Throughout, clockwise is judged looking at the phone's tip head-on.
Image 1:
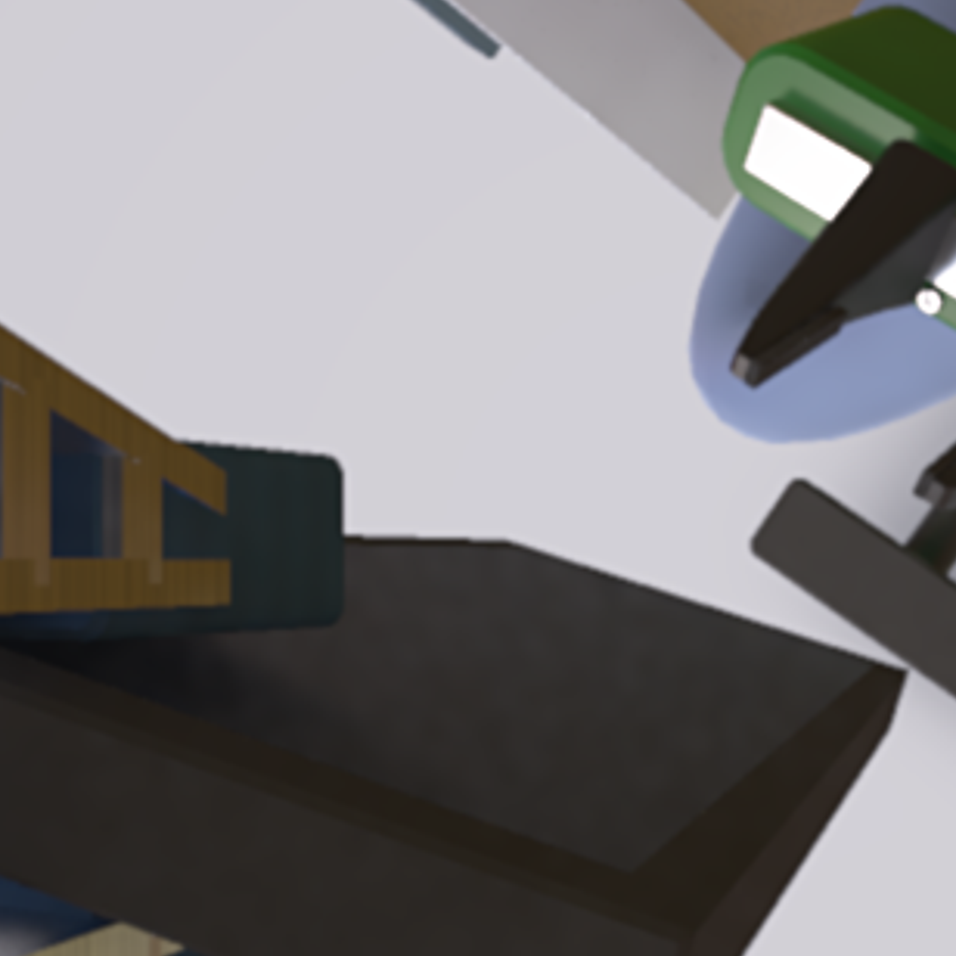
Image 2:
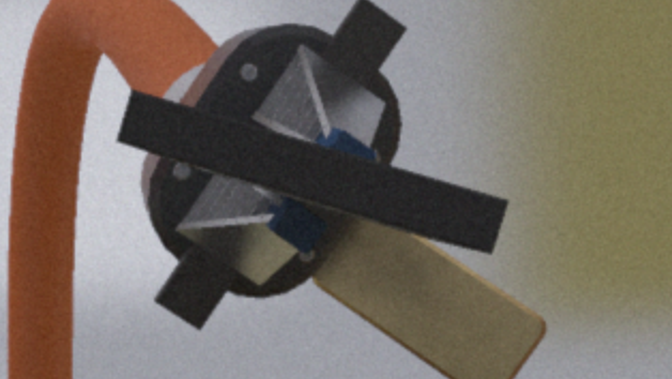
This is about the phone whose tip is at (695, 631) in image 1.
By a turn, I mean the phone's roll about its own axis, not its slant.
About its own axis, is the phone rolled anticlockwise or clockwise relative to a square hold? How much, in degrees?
Anticlockwise, 17.5°
